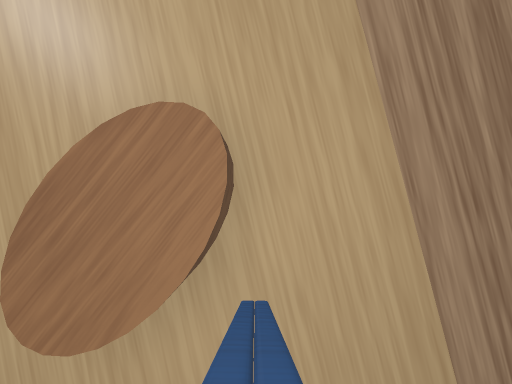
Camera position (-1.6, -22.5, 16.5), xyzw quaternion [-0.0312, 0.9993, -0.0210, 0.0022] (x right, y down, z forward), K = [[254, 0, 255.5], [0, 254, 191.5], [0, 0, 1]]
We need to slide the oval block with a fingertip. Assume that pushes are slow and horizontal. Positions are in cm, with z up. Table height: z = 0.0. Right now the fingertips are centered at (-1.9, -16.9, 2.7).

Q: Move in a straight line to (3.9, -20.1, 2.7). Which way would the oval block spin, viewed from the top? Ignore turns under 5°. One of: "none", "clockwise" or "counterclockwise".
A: none

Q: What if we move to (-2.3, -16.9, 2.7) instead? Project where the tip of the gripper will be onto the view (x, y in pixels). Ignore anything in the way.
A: (262, 308)

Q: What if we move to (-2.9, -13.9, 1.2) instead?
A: (268, 349)
